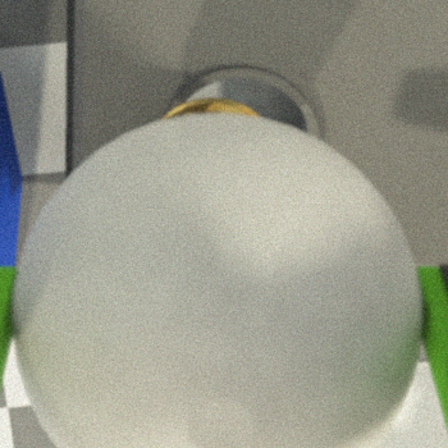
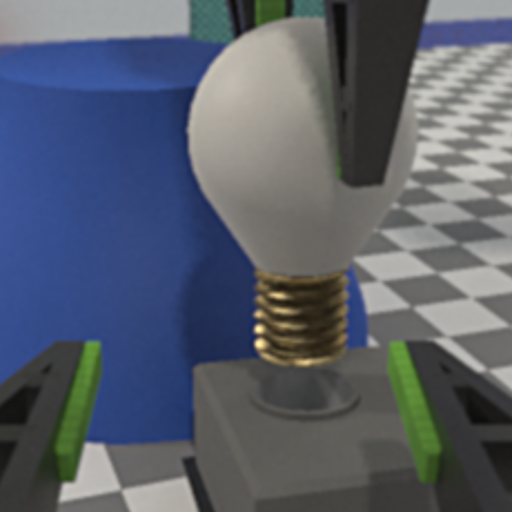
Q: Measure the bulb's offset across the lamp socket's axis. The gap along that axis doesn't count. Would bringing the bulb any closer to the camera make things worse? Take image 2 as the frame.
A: No
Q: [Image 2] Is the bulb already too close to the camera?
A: No
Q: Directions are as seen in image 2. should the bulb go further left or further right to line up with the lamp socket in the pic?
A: further right
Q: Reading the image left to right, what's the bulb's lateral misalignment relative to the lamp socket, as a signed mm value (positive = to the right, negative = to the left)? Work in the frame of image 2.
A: -0.7 mm
